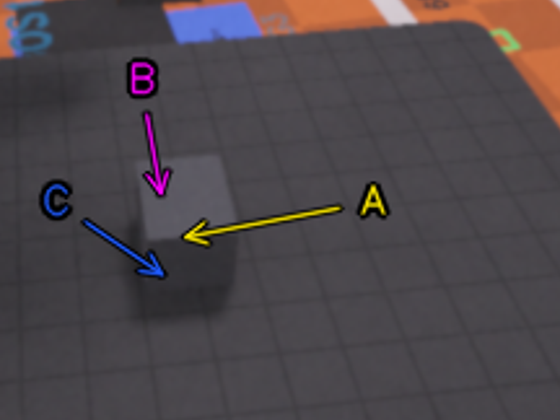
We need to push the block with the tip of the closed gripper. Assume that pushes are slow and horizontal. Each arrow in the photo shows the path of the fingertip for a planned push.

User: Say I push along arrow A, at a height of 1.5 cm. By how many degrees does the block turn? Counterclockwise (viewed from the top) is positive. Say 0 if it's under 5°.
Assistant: -39
